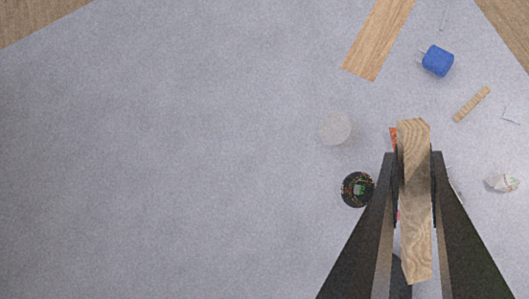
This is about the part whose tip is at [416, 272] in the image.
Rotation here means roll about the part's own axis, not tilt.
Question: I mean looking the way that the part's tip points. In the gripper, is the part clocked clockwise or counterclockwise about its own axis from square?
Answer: Counterclockwise
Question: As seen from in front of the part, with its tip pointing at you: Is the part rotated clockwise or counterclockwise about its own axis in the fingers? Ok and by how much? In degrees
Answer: Clockwise, 17°
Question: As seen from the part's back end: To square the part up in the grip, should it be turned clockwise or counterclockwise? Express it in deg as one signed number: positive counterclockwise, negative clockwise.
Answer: -17
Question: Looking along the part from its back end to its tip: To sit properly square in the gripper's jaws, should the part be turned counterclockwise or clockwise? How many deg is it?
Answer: Clockwise, 17°
